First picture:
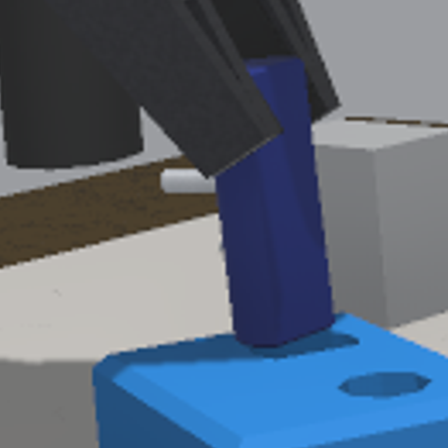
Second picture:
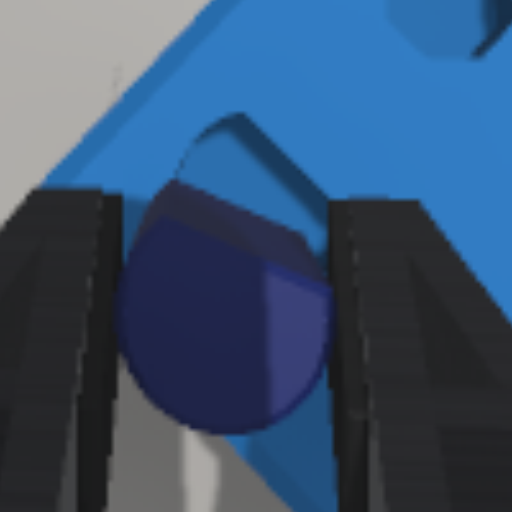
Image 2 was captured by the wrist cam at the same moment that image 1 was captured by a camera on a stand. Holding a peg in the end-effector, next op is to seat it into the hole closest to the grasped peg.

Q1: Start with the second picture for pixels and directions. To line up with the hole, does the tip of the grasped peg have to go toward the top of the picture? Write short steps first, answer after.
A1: Tip at (220, 253), hole at (260, 202)
Gap along the axis ≈ 0.4 mm
Pushed straight in, it lands at (220, 252)
Its miss has a component of 51.0 px toward the bottom of the picture
Scale that way ≈ 12.98 px/mm
Offset = 51.0 / 12.98 = 3.9 mm
Answer: yes

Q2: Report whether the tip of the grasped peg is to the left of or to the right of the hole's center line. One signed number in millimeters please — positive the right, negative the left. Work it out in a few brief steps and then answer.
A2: Tip at (220, 253), hole at (260, 202)
Gap along the axis ≈ 0.4 mm
Pushed straight in, it lands at (220, 252)
Its miss has a component of 40.8 px to the left
Scale that way ≈ 12.1 px/mm
Offset = 40.8 / 12.1 = 3.4 mm
Answer: -3.4

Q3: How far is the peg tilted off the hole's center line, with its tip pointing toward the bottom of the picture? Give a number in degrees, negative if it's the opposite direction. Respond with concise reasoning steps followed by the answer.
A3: Tip at (220, 253)
30 mm back along its center line: (223, 301)
If it were straight, that would be at (219, 284)
The difference has a component of 16.4 px toward the bottom of the picture
At about 16.22 px/mm, that's 16.4 / 16.22 = 1.0 mm
Its back end leans asin(1.0 / 30) = 2° that way, so its tip points toward the top of the picture
Answer: -2

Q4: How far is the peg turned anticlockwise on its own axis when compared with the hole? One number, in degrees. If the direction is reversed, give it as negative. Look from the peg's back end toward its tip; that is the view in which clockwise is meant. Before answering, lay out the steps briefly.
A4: Across its tip, its midline runs from (148, 221) to (293, 284)
Matched to the hole, that would run from (165, 195) to (277, 312)
So it's rolled about 23° anticlockwise
Answer: 23

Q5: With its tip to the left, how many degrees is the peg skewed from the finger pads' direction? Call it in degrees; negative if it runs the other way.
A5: 1
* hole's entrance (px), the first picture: (304, 345)
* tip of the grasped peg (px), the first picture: (285, 335)
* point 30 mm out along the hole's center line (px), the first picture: (285, 122)
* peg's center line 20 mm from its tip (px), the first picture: (267, 189)
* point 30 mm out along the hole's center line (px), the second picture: (268, 221)
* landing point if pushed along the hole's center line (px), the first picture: (286, 338)

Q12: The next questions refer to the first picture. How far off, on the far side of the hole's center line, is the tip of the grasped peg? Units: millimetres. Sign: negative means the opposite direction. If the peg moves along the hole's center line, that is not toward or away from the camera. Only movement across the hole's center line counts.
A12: 4.6

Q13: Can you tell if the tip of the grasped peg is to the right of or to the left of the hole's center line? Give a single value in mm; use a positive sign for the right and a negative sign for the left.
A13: -2.4
